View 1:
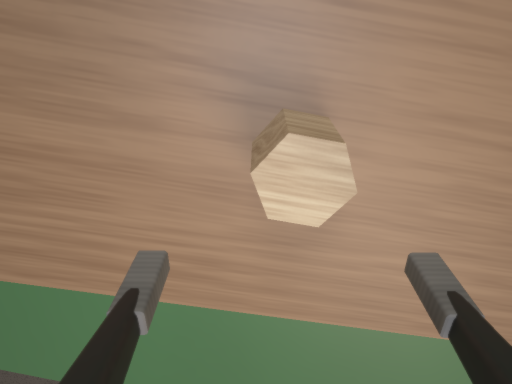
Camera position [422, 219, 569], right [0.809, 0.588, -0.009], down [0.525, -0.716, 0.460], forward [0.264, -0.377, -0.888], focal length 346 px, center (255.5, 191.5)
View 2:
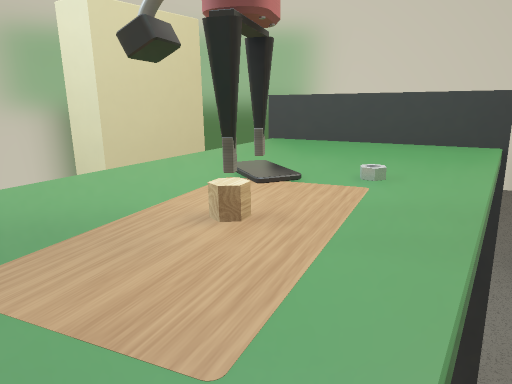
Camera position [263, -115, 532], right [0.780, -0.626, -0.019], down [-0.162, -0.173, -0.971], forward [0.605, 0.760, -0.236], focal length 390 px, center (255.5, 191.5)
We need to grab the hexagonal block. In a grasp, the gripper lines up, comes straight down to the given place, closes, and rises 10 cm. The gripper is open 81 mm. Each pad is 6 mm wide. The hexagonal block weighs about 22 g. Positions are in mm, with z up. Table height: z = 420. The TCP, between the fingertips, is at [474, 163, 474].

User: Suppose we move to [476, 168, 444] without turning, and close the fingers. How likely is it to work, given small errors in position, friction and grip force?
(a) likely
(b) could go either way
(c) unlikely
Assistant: b

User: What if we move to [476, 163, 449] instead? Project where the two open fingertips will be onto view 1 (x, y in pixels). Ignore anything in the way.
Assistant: [187, 223] and [385, 224]

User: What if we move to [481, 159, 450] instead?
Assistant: [190, 238] and [386, 240]

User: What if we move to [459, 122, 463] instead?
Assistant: [93, 290] and [292, 292]

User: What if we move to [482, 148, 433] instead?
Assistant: [187, 232] and [359, 234]

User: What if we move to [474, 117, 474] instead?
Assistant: [110, 336] and [316, 338]

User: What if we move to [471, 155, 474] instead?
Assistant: [150, 270] and [382, 272]

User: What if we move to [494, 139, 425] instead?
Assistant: [202, 247] and [360, 248]
